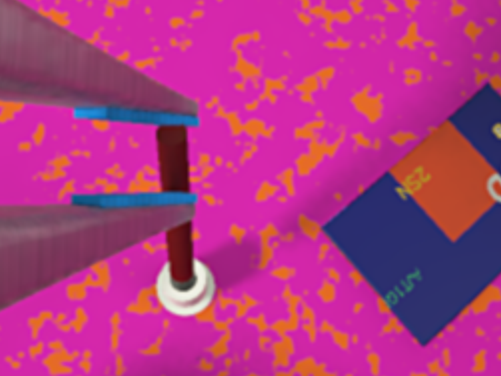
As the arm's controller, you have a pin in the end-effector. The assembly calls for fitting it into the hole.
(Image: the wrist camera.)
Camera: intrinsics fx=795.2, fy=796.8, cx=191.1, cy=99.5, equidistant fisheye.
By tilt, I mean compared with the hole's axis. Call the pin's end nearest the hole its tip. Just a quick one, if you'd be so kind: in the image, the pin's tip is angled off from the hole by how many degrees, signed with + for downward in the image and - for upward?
+19.9°
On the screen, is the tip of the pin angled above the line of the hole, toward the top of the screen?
No
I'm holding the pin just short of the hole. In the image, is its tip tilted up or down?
Down
